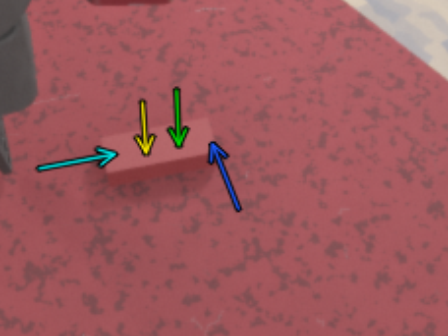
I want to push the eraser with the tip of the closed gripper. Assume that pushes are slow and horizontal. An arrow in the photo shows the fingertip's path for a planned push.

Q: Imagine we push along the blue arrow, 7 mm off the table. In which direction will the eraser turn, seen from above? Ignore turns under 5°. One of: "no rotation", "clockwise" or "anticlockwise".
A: anticlockwise
